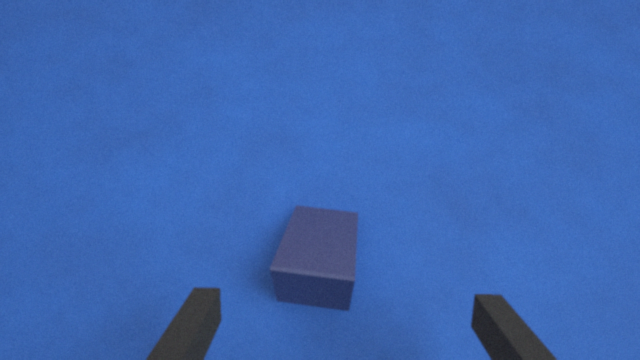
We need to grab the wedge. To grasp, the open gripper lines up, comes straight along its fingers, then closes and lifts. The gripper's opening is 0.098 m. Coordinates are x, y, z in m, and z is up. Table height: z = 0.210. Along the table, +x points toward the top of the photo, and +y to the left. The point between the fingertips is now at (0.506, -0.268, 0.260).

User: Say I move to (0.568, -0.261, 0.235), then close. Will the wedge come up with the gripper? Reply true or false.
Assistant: false
